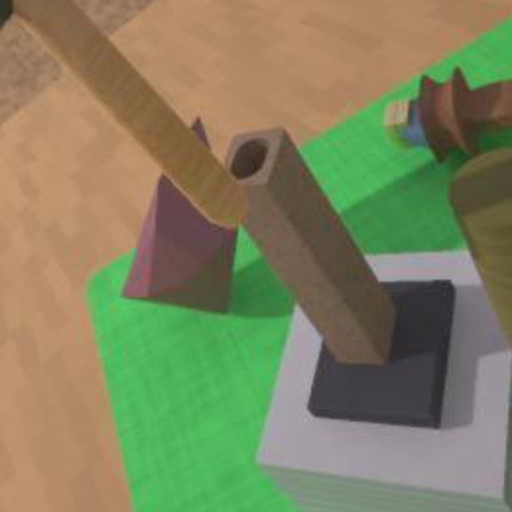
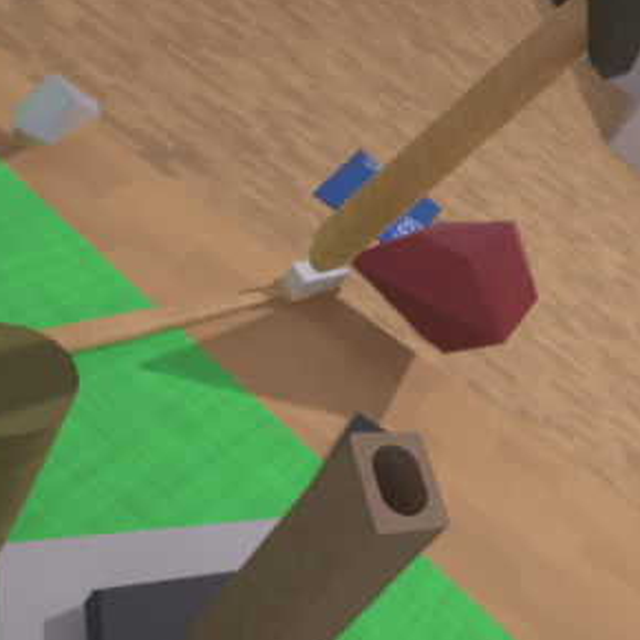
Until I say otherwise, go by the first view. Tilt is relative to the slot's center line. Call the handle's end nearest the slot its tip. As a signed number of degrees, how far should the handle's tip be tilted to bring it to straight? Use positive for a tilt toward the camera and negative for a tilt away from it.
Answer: -9°

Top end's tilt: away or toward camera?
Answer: away

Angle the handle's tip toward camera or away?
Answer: away

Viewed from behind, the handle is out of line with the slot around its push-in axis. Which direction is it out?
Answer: Clockwise

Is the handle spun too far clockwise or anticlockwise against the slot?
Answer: clockwise

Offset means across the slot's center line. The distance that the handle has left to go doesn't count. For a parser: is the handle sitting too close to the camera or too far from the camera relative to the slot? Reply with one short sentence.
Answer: It is too close to the camera.

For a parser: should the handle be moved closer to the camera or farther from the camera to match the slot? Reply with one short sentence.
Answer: It should be moved farther from the camera.

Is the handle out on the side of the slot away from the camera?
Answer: No

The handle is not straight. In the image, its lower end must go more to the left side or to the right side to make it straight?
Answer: left

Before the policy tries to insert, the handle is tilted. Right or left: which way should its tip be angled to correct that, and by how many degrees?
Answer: Left, 7 degrees

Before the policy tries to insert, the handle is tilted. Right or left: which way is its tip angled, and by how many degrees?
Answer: Right, 7 degrees
